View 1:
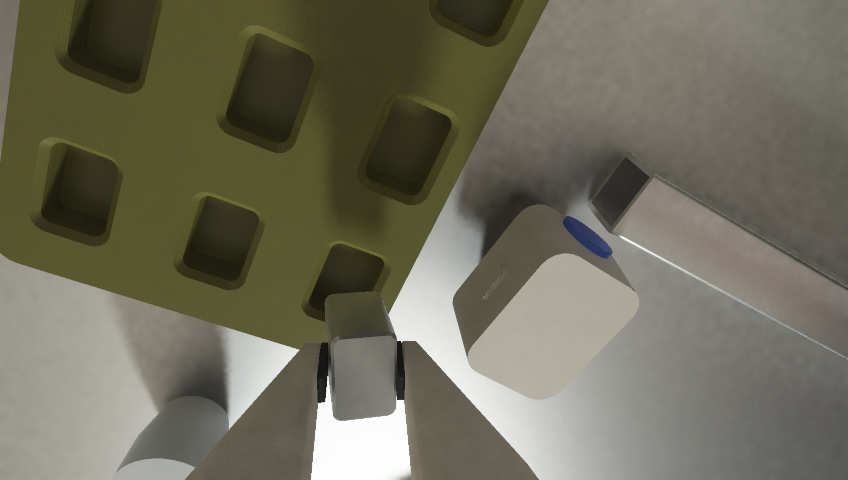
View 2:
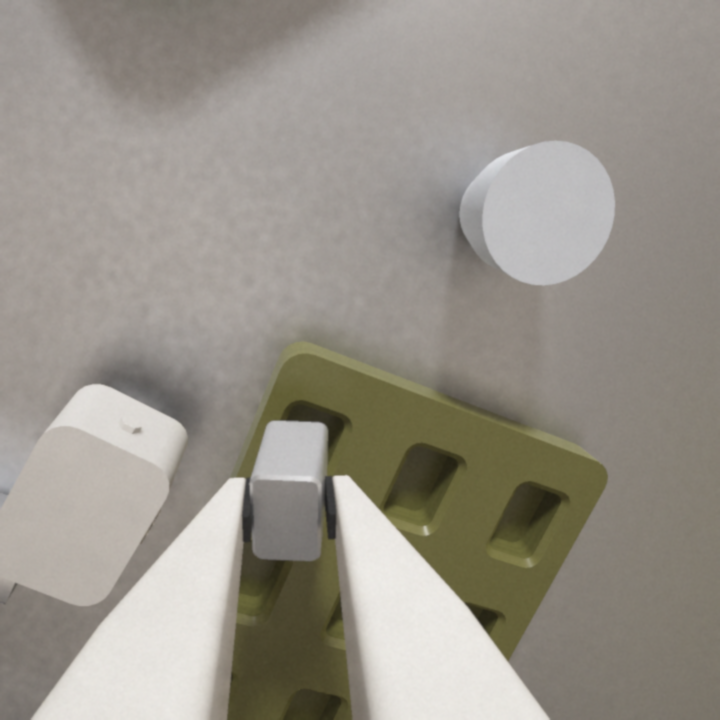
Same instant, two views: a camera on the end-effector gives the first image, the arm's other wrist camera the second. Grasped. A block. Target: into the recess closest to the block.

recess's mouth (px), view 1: (345, 287)
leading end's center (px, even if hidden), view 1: (353, 330)
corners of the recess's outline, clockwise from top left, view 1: (333, 243), (387, 263), (356, 326), (305, 309)
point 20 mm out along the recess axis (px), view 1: (340, 327)
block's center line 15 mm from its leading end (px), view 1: (360, 358)
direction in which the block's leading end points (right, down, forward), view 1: [-0.22, -0.32, 0.92]
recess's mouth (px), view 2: (305, 451)
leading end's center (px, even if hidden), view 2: (297, 459)
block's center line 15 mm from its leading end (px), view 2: (290, 495)
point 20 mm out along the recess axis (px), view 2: (310, 483)
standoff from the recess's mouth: 15.0 mm
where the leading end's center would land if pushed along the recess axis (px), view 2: (294, 437)
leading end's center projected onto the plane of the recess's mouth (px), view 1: (356, 299)
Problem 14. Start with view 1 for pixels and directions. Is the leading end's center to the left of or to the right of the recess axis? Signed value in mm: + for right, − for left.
3.6
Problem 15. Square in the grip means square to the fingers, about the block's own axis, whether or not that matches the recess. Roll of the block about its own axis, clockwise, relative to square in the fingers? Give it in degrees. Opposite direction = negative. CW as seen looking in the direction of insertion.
0
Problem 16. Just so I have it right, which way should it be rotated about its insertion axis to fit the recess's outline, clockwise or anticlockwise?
Clockwise
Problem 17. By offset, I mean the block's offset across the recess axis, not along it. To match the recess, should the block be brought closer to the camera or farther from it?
Closer
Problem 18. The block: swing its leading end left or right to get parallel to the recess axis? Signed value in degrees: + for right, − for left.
8
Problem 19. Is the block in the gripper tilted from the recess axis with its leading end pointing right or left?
left
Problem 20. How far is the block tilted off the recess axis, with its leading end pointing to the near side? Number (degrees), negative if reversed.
-10
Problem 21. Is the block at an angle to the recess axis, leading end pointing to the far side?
yes
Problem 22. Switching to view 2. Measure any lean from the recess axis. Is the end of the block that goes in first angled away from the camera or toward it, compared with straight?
toward
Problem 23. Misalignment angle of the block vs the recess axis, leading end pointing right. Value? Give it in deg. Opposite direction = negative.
10
